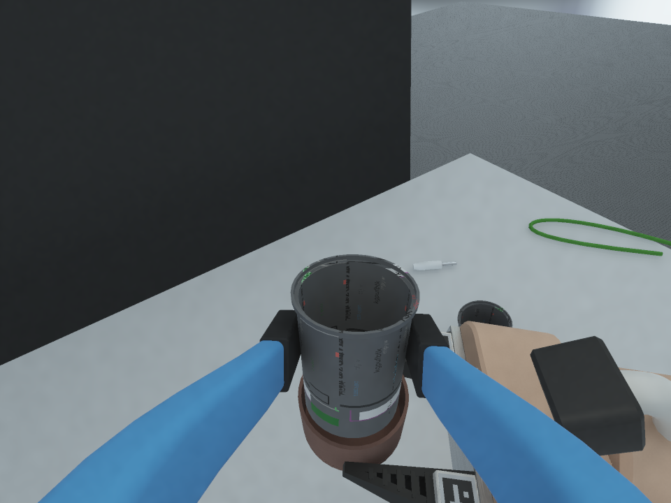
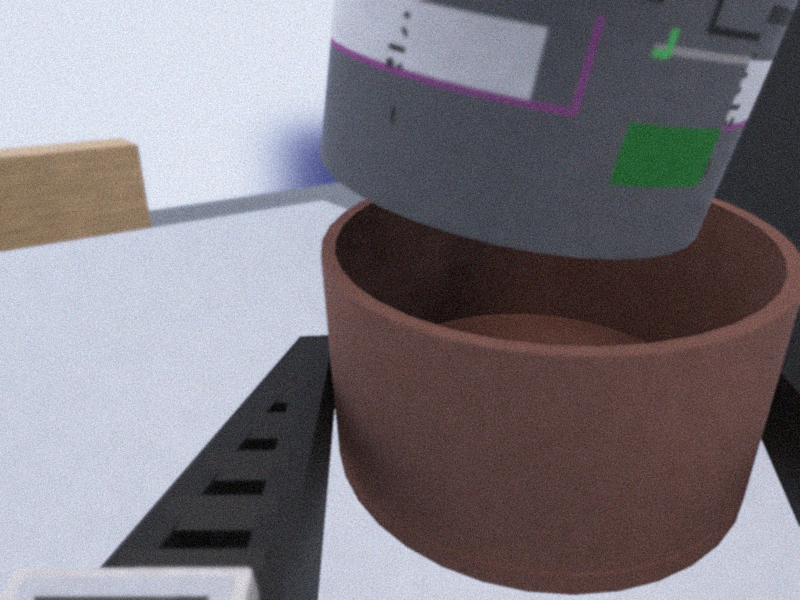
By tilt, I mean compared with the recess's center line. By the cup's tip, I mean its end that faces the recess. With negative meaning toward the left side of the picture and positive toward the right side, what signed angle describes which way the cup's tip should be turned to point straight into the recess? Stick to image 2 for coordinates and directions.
+11°

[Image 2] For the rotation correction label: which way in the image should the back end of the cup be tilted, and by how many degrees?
Left, 11°

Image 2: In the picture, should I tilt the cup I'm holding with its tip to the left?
No

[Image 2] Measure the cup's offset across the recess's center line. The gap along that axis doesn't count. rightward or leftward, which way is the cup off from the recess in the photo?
leftward

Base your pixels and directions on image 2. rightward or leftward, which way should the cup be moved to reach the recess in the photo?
rightward

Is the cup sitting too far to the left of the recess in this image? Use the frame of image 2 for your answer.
Yes
